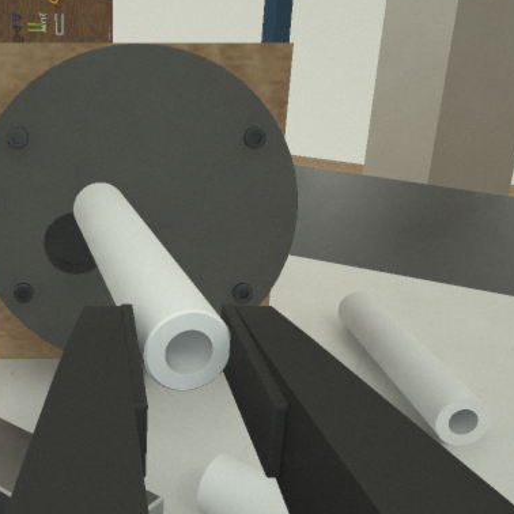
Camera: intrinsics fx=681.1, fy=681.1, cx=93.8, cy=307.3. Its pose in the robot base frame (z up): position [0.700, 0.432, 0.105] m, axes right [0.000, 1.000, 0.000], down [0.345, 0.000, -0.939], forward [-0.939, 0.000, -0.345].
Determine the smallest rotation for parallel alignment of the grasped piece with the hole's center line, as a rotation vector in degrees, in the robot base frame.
[0, -3, -9]
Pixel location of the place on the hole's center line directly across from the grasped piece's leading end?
(74, 253)
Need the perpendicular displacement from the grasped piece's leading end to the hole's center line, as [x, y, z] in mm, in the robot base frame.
[0.0, -7.3, -13.6]
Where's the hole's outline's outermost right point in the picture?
(107, 244)
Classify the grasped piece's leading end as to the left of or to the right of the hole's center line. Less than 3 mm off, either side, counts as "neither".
right
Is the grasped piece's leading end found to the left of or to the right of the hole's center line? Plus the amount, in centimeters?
right, 0.7 cm
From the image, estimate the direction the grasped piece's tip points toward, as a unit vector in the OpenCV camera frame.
[-0.15, -0.39, 0.91]
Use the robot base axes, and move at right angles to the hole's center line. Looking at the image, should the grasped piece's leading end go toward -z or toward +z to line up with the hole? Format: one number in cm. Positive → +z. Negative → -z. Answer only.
-1.4
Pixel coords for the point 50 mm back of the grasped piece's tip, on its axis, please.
(135, 266)
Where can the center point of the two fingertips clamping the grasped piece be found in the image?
(175, 331)
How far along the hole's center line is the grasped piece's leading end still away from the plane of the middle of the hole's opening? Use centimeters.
Can't tell exactly when looking along the axis: probably 0.4 to 2.7 cm. A side view would settle it.
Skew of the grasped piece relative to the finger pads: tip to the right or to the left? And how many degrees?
left, 8.8 degrees
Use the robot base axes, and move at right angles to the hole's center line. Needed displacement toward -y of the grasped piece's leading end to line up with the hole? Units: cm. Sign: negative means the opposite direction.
0.7
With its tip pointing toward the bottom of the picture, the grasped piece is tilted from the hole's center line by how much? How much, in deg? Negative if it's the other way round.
-3.0
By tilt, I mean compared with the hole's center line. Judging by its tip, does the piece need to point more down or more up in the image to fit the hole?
down
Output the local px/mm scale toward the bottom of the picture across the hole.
3.1
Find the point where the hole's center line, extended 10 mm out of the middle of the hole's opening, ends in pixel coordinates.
(74, 253)
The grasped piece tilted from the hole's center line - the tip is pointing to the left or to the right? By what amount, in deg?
left, 8.8 degrees
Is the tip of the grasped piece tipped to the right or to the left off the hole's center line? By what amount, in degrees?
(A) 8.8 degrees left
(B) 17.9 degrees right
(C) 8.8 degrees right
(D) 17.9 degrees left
A
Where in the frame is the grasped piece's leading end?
(99, 208)
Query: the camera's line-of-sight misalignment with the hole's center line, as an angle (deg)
15.0 degrees
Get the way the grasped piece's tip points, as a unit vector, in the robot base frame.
[-0.99, -0.15, 0.05]
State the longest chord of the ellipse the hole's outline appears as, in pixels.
63 px
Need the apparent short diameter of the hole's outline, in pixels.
61 px
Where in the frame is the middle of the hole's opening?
(75, 244)
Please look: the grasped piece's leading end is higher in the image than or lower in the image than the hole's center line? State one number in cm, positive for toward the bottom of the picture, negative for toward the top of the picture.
-1.4
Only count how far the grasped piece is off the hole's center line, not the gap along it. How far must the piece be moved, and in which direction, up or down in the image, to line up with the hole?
14 mm down
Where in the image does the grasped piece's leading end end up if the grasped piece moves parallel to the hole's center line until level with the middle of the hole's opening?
(99, 201)
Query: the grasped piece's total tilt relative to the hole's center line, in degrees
9.3 degrees
